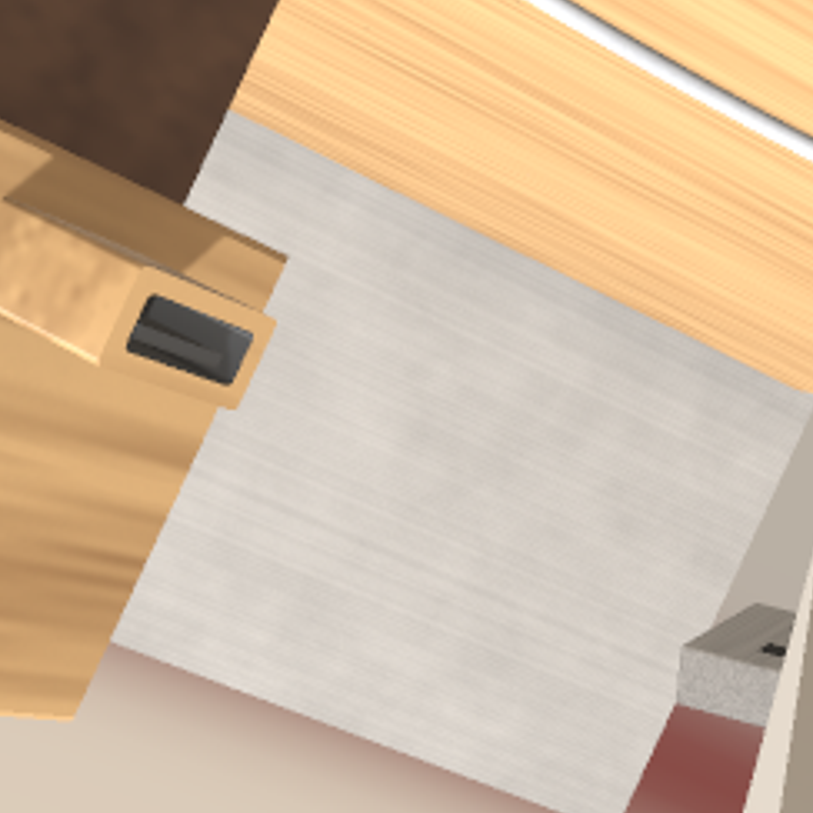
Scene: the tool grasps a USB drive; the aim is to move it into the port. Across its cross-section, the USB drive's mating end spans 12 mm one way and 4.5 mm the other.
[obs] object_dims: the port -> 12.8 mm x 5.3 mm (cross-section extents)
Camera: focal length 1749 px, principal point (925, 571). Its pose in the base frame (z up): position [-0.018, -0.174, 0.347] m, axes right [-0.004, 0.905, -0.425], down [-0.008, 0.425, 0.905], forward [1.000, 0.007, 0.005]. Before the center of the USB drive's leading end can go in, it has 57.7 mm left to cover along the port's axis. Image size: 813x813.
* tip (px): (716, 650)
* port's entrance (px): (191, 341)
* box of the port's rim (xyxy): [122, 291, 255, 387]
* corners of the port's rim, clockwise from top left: (150, 291), (255, 333), (230, 387), (122, 350)
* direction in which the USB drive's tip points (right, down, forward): [-0.93, -0.22, 0.29]
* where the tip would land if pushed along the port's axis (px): (160, 364)
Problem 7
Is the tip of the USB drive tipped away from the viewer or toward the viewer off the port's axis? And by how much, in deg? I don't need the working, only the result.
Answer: toward, 2 degrees
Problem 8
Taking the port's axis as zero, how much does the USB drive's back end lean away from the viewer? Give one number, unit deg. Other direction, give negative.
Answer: 2
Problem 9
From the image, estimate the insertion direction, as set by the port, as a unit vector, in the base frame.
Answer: [0.35, -0.94, 0.00]
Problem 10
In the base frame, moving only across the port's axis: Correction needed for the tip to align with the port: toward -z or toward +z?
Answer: -z
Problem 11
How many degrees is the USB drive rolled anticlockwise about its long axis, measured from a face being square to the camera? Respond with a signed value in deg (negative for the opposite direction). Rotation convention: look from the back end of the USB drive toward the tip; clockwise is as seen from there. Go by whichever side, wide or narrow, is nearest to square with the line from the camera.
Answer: 22
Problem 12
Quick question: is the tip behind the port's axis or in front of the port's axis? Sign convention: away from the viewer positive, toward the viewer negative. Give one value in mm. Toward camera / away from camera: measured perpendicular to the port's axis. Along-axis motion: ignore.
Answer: -1.9
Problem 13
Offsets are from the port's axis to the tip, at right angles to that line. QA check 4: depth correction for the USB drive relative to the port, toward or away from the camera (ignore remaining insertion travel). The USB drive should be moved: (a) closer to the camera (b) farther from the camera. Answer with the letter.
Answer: b
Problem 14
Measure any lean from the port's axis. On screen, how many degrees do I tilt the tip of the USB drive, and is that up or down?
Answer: 12°, up
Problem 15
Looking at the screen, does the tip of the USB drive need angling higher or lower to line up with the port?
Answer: Higher
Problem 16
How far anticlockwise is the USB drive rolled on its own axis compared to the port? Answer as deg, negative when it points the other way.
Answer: 21
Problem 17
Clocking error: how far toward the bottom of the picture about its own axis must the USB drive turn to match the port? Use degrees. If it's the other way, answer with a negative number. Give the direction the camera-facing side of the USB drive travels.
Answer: -21
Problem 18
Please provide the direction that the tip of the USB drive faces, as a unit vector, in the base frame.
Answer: [0.30, -0.93, 0.20]
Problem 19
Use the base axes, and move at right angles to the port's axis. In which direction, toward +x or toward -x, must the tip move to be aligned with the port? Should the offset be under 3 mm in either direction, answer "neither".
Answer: neither
